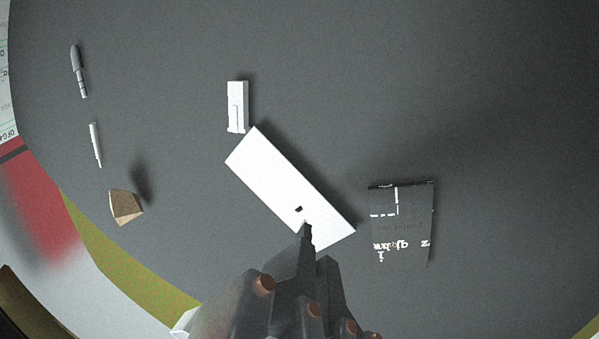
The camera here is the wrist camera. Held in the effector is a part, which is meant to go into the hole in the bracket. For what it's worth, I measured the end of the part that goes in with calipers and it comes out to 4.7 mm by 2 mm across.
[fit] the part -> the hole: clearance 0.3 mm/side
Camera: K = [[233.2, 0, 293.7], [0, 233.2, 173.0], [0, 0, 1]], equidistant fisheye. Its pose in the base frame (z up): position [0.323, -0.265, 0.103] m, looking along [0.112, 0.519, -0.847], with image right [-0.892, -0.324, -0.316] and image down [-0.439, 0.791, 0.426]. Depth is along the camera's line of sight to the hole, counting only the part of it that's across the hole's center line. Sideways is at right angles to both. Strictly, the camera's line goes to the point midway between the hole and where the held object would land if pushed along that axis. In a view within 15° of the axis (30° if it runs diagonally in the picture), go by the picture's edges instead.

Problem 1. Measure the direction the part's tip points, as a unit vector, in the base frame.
[0.24, 0.13, -0.96]

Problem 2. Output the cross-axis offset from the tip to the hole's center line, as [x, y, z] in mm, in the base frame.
[5.1, 3.7, 0.0]

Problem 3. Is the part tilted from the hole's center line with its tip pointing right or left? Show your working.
Tip at (303, 222)
10 mm back along its center line: (303, 235)
If it were straight, that would be at (297, 235)
The difference has a component of 5.3 px right
At about 2.24 px/mm, that's 5.3 / 2.24 = 2.4 mm
Its rear end leans asin(2.4 / 10) = 14° that way, so its tip points left
So: Left

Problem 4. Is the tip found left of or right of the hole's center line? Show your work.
Tip at (303, 222), hole at (299, 209)
Gap along the axis ≈ 11.7 mm
Pushed straight in, it lands at (310, 208)
Its miss has a component of 9.6 px right
Scale that way ≈ 1.91 px/mm
Offset = 9.6 / 1.91 = 5.0 mm
So: Right

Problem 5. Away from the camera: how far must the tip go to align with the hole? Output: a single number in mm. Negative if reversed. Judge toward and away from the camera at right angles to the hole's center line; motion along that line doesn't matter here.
3.8

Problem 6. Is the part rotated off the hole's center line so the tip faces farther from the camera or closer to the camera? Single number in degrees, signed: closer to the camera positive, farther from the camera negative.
-8

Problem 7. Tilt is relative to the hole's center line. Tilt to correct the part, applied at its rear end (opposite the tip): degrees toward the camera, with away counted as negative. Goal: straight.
-8°

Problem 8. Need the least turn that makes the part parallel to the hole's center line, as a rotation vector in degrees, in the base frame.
[-8, 14, 0]

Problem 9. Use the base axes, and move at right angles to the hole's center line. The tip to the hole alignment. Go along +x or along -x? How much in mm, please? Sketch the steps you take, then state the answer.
Move right ≈ -5.0 mm, along [-1.00, 0.01, 0.00]
Move farther from the camera ≈ 3.8 mm, along [0.01, 1.00, 0.00]
x: -5.0 × -1.0 + 3.8 × 0.01 = 5.0 mm
So: 5.0 mm +x

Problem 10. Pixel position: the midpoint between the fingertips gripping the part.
(300, 264)

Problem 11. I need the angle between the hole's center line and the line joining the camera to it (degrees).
39

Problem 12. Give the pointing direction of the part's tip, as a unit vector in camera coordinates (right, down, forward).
[0.05, -0.41, 0.91]
